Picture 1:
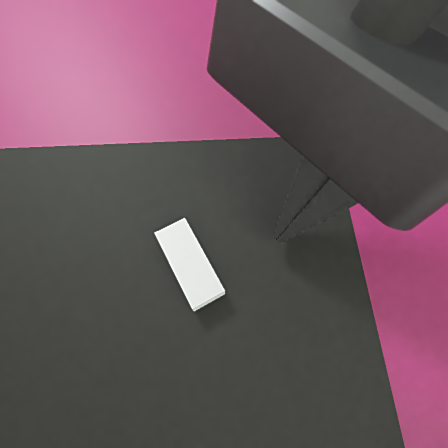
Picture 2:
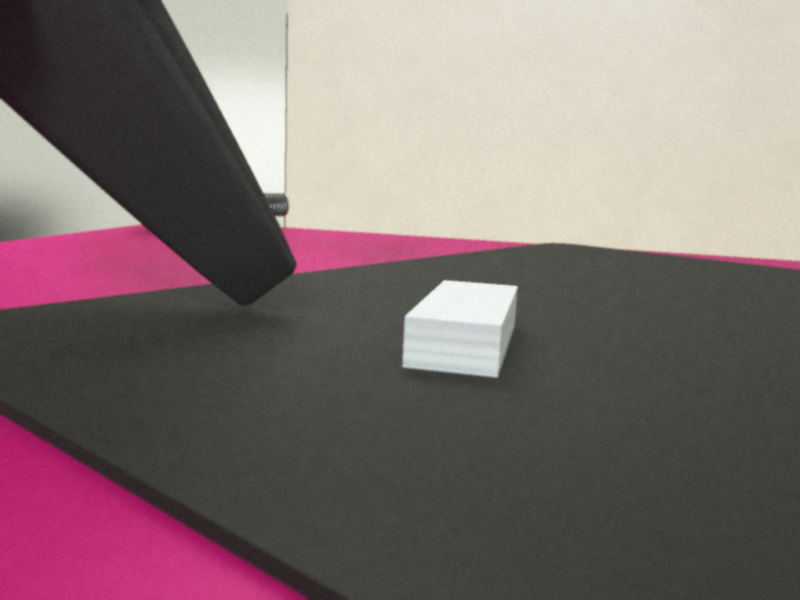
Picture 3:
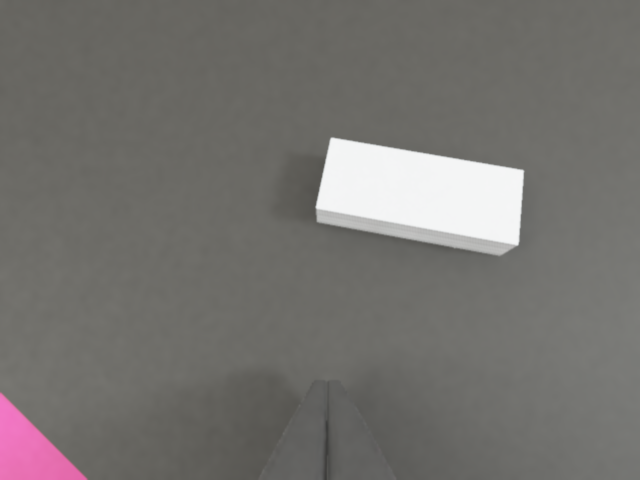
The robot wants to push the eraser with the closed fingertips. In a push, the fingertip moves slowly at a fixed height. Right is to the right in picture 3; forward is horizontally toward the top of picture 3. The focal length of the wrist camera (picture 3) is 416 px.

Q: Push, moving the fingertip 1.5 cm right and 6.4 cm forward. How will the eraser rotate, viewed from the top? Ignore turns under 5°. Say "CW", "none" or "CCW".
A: CW

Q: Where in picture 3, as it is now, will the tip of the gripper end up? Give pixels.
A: (381, 156)
